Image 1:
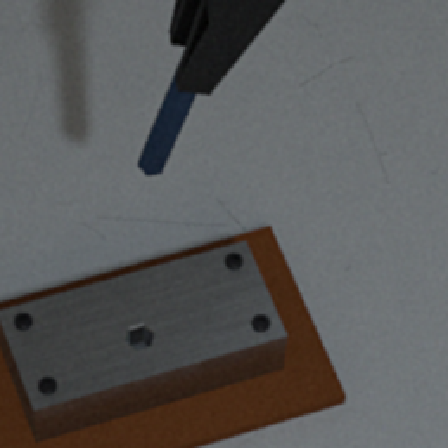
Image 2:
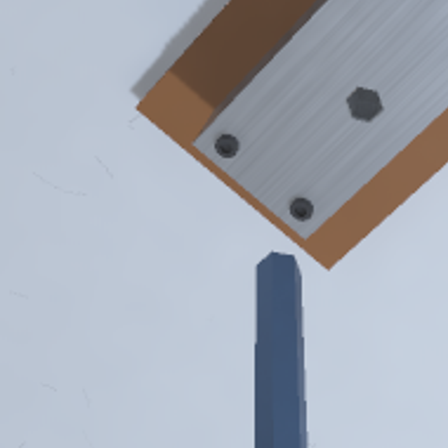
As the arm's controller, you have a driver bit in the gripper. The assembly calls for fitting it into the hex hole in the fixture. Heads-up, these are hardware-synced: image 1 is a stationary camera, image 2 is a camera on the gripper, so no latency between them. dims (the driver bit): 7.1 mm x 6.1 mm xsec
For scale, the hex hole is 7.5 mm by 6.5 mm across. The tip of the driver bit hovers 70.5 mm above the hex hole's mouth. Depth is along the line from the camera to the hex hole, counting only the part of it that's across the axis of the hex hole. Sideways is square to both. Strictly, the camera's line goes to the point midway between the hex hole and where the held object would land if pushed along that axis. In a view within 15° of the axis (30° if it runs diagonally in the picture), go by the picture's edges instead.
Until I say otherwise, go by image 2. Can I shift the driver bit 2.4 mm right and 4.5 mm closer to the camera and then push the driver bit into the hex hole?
No. That move goes the wrong way. Tilt the driver bit's tail end 14° left, pivoting on its tip. Turn it 4° counterclockwise, as seen from its tail end. Move the driver bit 2.4 mm right and 4.5 mm farther from the camera. Then slide it straight in.
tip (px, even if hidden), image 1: (150, 164)
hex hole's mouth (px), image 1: (140, 337)
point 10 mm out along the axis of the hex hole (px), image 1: (140, 316)
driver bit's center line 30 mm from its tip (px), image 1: (174, 109)
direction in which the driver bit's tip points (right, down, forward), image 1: [-0.23, 0.32, 0.92]
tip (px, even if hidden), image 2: (278, 267)
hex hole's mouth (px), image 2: (363, 104)
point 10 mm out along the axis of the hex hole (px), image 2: (354, 126)
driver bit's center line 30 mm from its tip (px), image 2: (280, 399)
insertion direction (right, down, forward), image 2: [0.18, -0.51, 0.84]
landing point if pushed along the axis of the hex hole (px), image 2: (360, 81)
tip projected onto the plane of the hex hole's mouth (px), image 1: (147, 321)
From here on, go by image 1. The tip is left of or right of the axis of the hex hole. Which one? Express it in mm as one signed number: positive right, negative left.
1.9
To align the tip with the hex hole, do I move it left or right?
left
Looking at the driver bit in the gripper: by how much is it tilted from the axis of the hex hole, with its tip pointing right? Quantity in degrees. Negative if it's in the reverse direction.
-10
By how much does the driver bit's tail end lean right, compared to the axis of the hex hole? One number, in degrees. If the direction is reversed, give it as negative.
10
